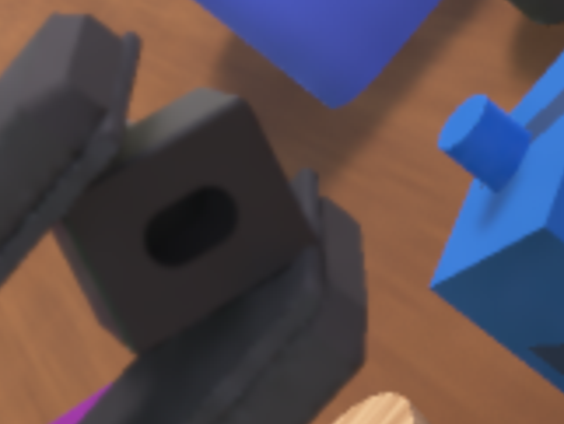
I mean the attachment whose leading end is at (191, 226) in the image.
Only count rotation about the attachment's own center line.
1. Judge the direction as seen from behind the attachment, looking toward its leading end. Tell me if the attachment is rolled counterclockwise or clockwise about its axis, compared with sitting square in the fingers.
counterclockwise
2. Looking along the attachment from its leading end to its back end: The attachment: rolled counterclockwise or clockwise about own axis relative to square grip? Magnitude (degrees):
clockwise, 24.4 degrees
